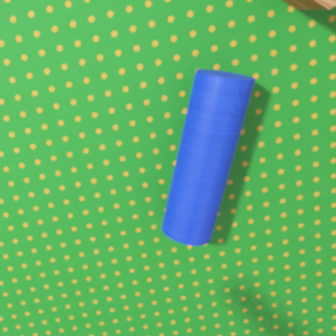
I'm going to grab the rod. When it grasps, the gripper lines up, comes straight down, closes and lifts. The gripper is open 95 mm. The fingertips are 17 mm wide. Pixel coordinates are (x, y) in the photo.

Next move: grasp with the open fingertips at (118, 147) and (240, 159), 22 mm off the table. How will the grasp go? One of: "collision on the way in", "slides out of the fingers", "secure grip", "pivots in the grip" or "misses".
secure grip
